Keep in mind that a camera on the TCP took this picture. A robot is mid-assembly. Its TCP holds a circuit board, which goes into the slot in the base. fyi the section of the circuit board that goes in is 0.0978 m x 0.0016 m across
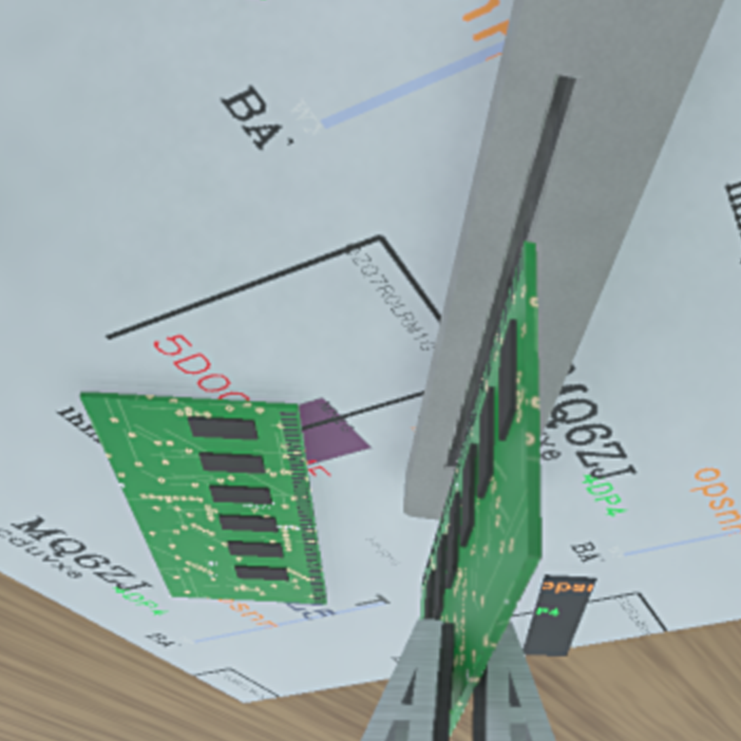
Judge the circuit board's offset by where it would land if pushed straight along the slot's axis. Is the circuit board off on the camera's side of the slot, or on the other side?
the other side
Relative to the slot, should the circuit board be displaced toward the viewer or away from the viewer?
Toward the viewer
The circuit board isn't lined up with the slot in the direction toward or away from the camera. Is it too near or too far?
Too far
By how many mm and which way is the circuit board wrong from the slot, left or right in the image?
4.9 mm left
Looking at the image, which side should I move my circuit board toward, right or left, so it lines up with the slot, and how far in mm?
Right, 4.9 mm
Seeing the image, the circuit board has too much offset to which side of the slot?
The left
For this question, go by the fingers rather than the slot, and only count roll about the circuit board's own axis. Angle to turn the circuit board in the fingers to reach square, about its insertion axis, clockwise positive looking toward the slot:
-10°
